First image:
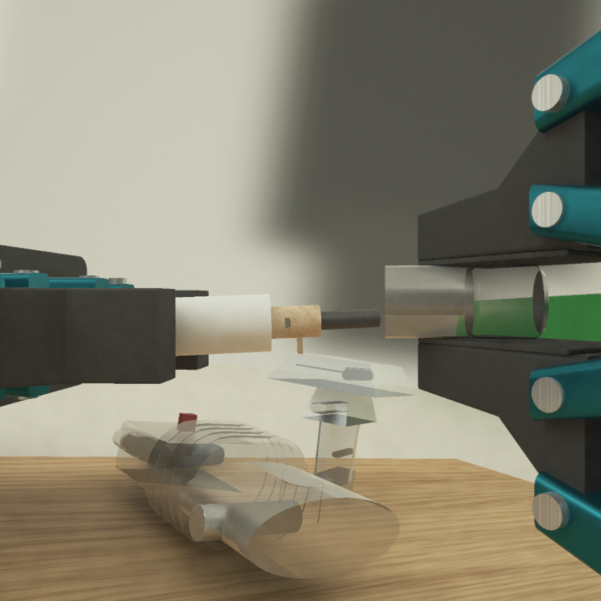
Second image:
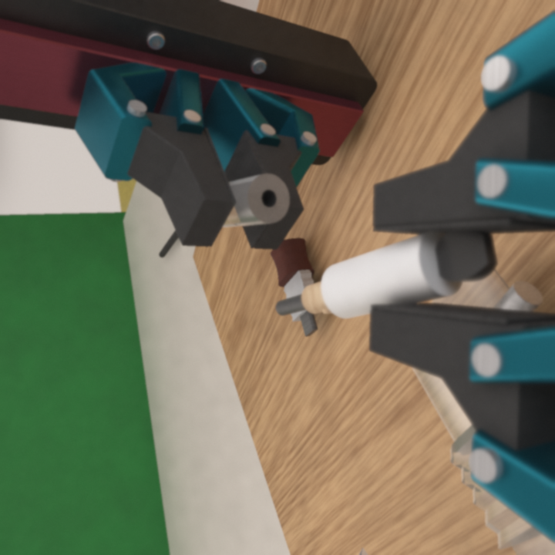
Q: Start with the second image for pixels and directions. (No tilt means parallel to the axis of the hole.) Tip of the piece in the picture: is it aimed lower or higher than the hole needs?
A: lower

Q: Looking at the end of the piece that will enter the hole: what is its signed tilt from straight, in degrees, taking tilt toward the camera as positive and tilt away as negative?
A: 3°

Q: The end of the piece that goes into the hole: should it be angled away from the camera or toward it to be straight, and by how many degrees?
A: Away from the camera, 3°

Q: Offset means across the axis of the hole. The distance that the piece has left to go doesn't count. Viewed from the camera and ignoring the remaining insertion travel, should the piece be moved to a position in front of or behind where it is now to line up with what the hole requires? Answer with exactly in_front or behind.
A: in_front

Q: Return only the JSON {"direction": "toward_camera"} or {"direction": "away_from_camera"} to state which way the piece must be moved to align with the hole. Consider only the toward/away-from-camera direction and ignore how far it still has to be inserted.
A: {"direction": "toward_camera"}

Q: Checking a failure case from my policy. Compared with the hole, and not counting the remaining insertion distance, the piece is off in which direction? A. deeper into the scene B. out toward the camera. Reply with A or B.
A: A

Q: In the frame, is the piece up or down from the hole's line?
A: It's down from the line in the frame.

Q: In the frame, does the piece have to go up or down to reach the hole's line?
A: It has to go up in the frame.
